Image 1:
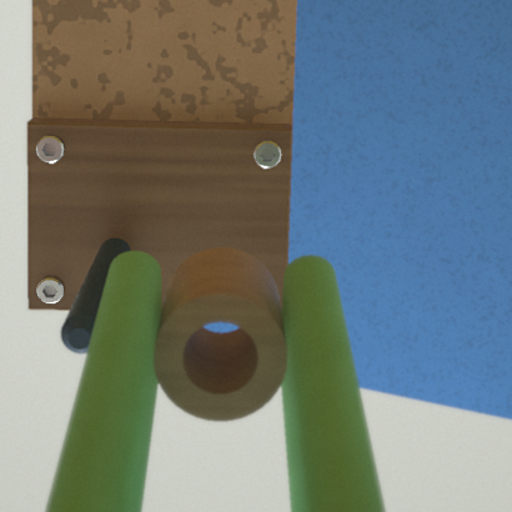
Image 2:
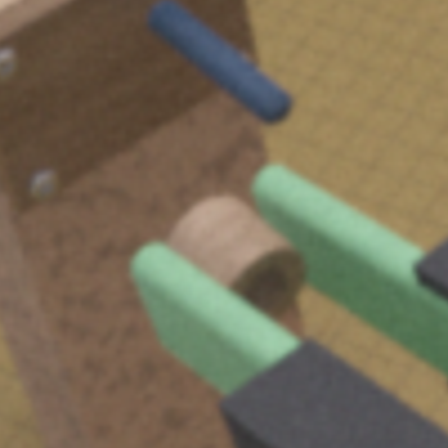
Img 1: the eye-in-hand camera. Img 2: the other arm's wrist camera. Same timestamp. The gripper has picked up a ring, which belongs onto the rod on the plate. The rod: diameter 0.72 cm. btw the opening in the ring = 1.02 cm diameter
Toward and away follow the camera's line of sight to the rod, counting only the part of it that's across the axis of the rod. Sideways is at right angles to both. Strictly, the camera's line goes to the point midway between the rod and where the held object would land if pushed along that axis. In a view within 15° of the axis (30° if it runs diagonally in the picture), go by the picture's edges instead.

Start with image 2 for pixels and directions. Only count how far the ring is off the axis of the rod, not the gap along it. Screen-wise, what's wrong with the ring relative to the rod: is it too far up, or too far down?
It's too far down on the screen.
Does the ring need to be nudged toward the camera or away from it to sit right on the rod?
Away from it
